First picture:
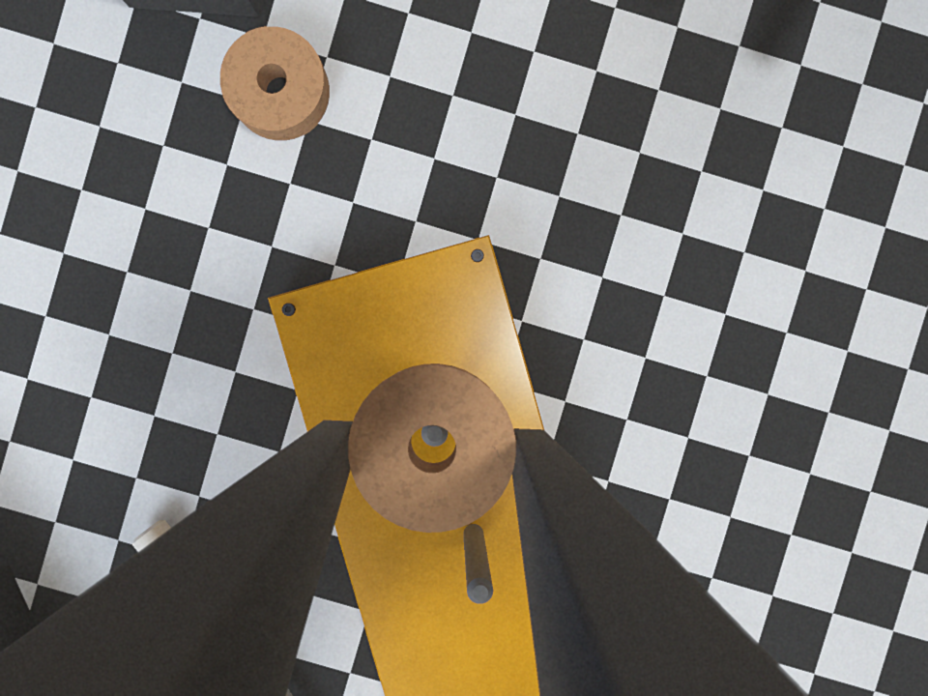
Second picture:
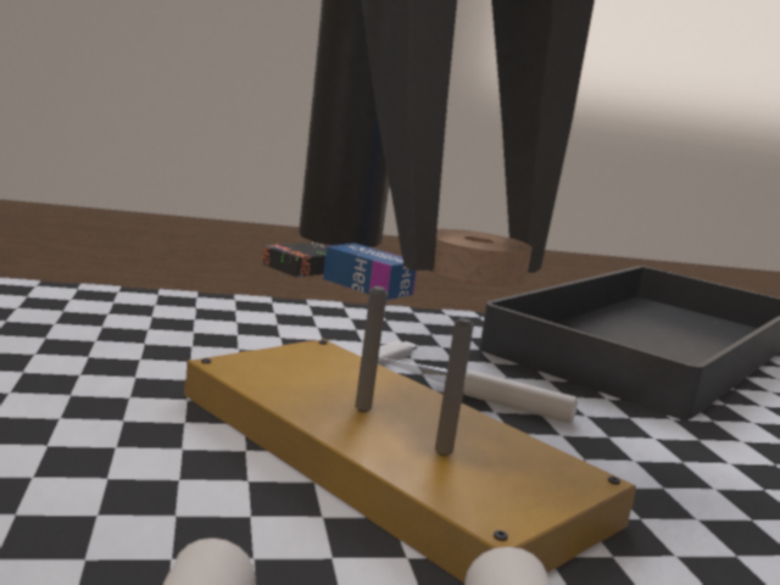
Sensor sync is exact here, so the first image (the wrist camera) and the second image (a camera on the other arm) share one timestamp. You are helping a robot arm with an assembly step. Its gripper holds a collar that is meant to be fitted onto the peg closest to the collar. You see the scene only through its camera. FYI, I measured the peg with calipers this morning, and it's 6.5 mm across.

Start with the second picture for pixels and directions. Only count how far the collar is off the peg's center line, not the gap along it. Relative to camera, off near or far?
Near

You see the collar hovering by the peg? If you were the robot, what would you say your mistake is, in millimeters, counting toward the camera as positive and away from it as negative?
+1.0 mm

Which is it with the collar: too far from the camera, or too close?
Too close to the camera, 1.0 mm.
